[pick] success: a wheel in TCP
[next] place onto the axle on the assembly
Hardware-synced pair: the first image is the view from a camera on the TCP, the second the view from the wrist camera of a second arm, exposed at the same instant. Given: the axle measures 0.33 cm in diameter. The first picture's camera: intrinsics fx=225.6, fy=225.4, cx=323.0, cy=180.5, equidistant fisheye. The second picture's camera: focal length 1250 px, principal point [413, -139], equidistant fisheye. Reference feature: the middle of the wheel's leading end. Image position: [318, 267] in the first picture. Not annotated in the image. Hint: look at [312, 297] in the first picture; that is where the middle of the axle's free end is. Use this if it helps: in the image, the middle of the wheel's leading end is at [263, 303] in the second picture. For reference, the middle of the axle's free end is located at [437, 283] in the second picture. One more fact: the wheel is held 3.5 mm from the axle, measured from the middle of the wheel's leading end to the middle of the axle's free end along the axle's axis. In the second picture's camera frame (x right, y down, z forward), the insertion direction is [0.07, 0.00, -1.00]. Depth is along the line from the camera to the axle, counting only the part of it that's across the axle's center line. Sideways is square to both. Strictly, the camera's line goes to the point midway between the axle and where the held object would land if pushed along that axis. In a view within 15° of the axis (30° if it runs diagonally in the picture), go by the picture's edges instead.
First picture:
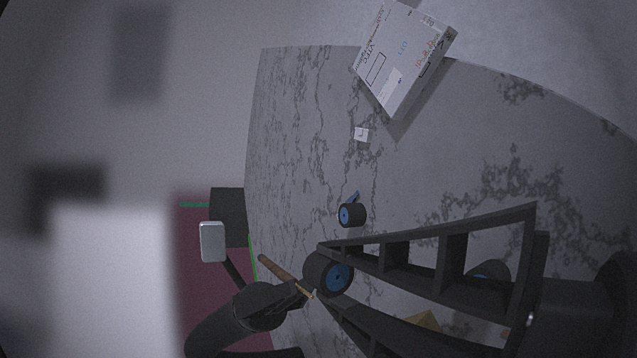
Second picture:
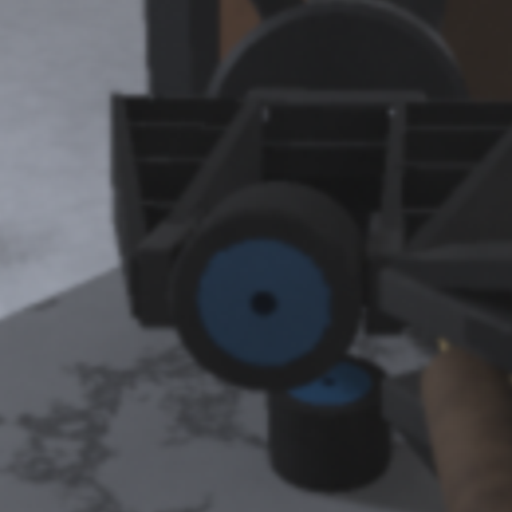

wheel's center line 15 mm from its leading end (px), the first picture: [331, 274]
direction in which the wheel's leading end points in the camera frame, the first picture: [-0.58, 0.00, 0.82]
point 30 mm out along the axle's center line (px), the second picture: [420, 222]
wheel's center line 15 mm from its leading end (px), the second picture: [275, 277]
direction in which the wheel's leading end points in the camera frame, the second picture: [-0.01, -0.08, -1.00]
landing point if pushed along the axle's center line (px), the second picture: [262, 312]
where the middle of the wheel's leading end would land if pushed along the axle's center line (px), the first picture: [316, 266]
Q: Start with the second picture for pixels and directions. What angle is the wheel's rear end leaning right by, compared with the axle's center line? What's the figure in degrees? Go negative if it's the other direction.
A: 4
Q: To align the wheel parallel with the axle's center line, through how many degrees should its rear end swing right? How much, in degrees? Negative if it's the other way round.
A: -4
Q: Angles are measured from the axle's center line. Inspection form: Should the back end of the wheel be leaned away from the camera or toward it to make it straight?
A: The back end should be leaned 5° toward the camera.
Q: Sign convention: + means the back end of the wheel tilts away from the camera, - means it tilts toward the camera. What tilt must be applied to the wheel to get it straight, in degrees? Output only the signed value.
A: -5
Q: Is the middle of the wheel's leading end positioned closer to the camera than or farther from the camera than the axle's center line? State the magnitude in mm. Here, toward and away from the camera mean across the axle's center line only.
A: 2.5 mm farther
